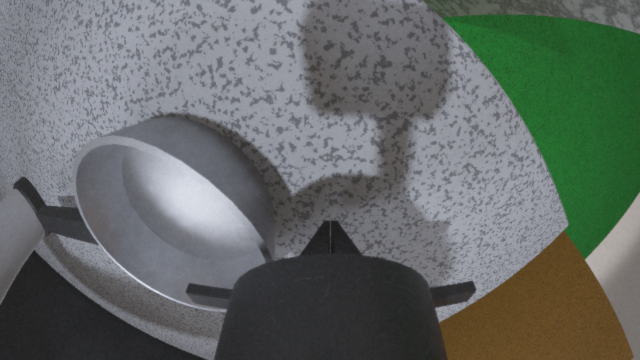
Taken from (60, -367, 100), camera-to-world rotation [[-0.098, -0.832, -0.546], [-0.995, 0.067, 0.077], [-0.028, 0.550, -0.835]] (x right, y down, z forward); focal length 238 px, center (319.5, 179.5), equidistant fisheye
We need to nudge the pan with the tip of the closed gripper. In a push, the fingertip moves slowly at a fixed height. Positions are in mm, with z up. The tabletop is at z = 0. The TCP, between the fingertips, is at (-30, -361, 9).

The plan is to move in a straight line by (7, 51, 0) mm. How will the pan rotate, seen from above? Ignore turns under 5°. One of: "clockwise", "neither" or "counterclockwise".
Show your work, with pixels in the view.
The push goes from (330, 225) to (237, 219).
In the view, it goes mostly left.
The center of mass is at (162, 217). Projected to the push's height, it's at (167, 210).
The push's line passes through the center of mass.
Pushing left, through the center of mass, slides it with almost no turn.
Answer: neither

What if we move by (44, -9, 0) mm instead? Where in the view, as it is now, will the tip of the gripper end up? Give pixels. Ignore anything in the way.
(344, 149)

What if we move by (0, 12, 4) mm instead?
(308, 232)

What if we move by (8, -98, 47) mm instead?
(535, 259)

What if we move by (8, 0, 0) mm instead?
(329, 214)
